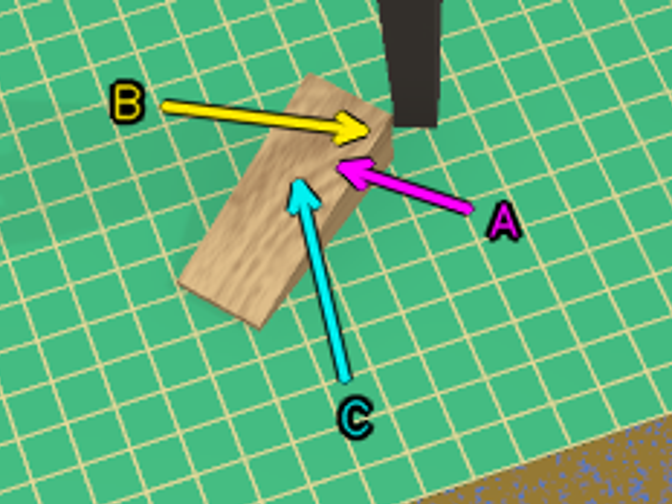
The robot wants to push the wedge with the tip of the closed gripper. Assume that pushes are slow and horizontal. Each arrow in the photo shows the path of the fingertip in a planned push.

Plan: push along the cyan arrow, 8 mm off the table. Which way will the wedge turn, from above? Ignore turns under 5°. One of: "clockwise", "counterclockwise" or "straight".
clockwise
